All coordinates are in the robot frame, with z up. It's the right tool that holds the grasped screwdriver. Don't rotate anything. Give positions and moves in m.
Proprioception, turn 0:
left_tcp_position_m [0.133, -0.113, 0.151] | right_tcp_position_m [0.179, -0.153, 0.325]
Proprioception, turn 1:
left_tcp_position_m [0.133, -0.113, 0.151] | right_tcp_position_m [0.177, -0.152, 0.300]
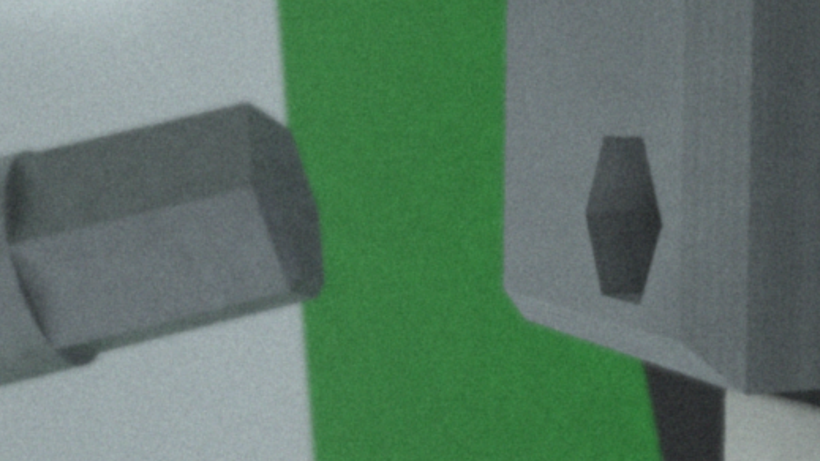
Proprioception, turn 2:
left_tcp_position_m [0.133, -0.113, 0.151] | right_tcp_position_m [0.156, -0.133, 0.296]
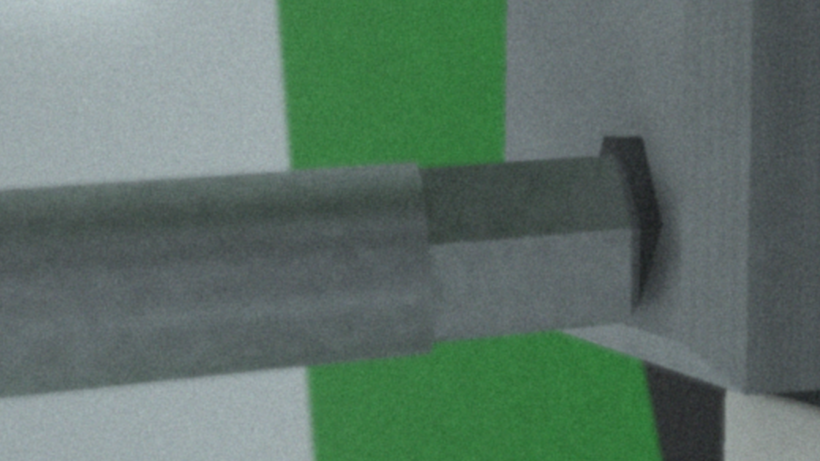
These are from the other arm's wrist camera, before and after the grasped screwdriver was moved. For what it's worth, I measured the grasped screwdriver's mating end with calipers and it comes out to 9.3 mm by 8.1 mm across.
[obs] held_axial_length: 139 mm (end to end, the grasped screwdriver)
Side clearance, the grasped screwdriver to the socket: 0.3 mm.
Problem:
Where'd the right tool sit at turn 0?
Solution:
[0.179, -0.153, 0.325]

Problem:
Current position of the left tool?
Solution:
[0.133, -0.113, 0.151]
